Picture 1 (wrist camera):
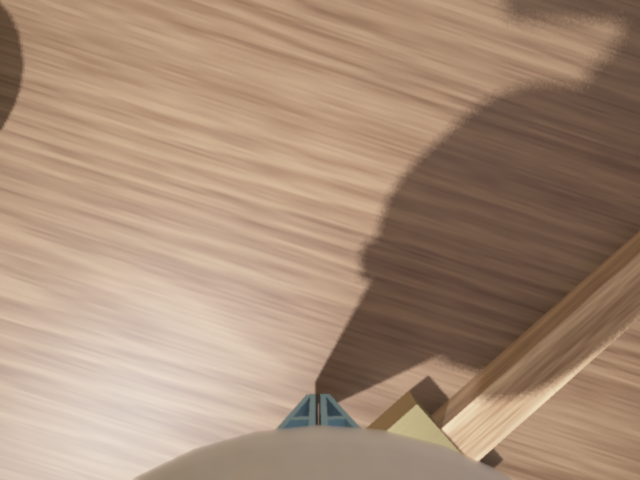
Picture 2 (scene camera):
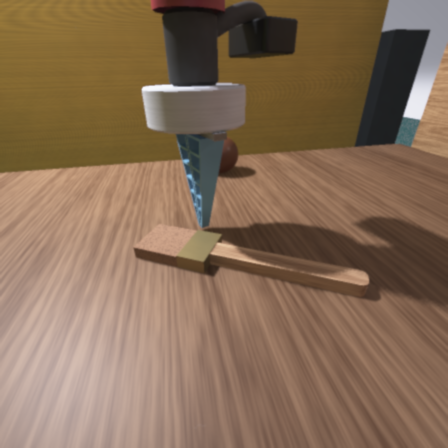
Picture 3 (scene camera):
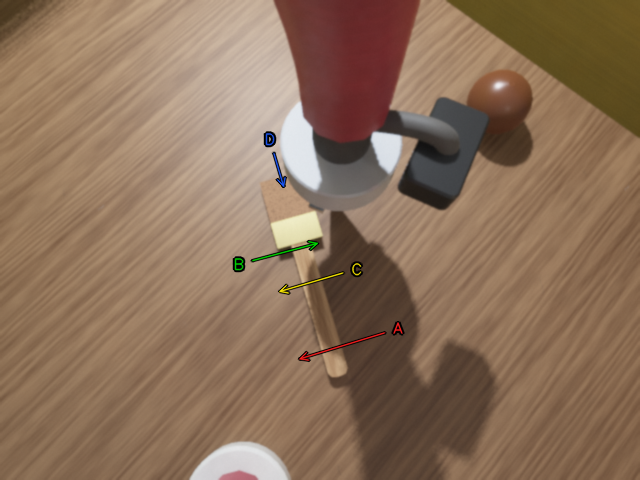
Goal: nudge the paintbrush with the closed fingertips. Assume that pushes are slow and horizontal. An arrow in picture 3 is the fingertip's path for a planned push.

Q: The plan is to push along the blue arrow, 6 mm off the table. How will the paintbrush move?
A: It slides along with almost no turn.
